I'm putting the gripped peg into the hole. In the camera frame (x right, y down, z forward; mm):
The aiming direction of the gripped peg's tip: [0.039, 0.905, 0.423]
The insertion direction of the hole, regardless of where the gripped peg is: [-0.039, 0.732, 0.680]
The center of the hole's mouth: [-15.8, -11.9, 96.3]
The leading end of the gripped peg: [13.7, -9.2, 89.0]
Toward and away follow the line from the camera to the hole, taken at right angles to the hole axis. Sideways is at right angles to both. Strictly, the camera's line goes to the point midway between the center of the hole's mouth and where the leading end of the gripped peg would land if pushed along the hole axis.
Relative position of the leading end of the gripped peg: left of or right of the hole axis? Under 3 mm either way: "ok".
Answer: right

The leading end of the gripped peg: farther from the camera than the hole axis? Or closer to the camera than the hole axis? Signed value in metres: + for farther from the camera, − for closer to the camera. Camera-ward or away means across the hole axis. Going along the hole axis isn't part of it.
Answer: -0.007

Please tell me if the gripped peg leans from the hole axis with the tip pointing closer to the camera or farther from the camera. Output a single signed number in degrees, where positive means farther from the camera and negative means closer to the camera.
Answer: -18
